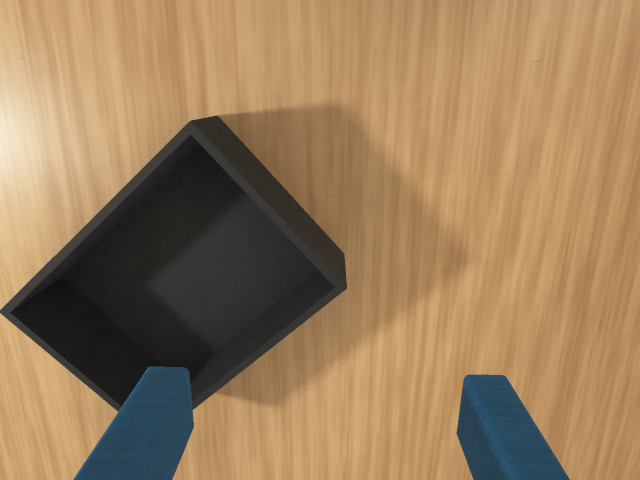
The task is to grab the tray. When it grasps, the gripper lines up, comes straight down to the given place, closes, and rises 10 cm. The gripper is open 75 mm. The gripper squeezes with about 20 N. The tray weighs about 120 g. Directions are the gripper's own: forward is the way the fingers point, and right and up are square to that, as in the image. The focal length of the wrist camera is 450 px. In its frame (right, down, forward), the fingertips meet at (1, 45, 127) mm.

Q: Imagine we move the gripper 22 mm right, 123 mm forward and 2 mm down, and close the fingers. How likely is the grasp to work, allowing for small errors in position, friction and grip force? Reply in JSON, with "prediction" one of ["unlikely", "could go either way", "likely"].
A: {"prediction": "likely"}

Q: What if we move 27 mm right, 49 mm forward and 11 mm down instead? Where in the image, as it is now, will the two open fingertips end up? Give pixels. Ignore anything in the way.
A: (300, 343) and (493, 347)

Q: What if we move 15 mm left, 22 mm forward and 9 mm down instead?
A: (168, 376) and (391, 382)
